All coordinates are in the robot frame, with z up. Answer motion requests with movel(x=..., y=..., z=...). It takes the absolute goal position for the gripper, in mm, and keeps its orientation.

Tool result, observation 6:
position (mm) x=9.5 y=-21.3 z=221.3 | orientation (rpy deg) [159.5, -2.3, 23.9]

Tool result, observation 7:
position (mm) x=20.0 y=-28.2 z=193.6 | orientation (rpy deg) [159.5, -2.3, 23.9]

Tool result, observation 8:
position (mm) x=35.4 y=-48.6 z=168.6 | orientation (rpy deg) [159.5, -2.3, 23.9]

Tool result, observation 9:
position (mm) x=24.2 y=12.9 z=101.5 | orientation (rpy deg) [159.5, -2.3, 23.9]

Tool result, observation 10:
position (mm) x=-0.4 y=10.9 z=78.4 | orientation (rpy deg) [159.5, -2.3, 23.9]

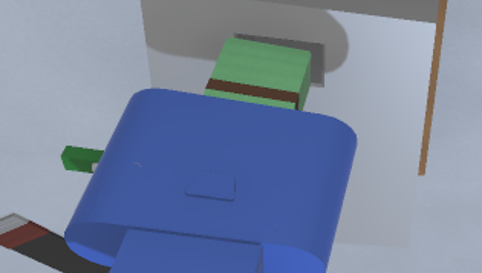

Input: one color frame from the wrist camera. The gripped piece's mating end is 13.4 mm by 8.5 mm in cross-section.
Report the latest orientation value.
[159.5, -2.3, 23.9]
